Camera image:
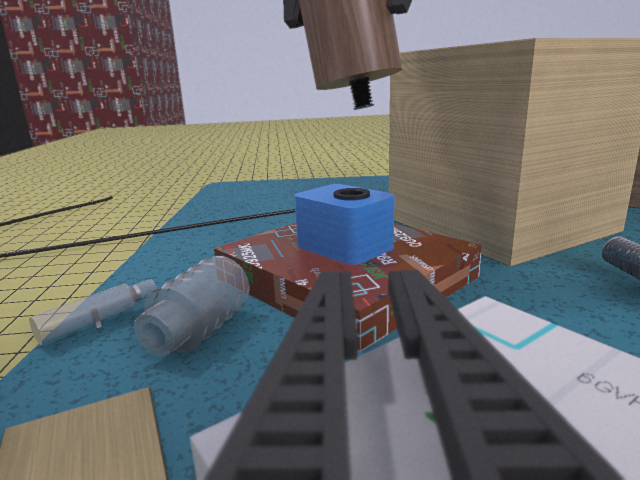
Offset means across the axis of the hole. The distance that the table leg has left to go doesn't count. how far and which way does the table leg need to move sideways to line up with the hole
5.0 mm left
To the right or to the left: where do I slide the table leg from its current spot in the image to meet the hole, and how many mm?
To the left, 5.0 mm
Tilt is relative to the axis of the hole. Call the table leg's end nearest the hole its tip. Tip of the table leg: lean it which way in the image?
Left
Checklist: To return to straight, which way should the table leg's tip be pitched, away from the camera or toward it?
The tip should be pitched 7° away from the camera.
